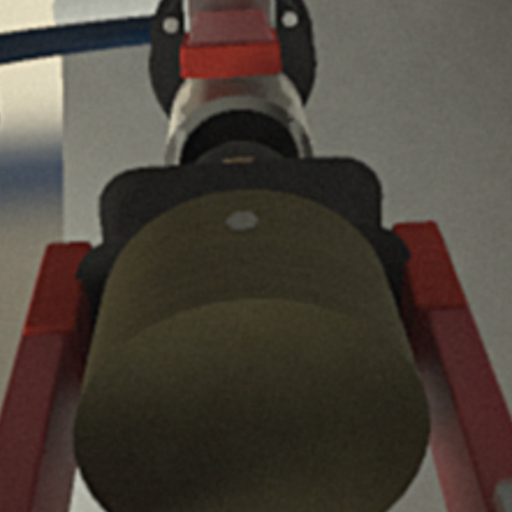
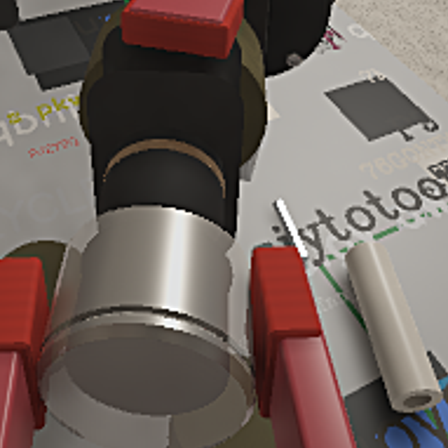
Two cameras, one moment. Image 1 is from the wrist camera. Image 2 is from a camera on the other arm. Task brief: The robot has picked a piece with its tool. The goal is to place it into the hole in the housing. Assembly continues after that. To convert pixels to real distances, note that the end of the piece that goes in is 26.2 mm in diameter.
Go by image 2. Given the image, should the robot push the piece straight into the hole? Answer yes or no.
Yes. It's lined up and straight, so slide it straight in.
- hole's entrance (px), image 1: (239, 163)
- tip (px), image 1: (240, 181)
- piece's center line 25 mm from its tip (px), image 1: (244, 256)
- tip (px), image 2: (158, 240)
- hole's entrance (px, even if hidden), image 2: (156, 273)
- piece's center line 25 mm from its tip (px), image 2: (167, 154)
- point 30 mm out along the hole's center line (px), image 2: (167, 163)
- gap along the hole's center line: 7.8 mm
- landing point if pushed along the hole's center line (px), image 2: (154, 273)
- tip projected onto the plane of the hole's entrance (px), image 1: (239, 162)
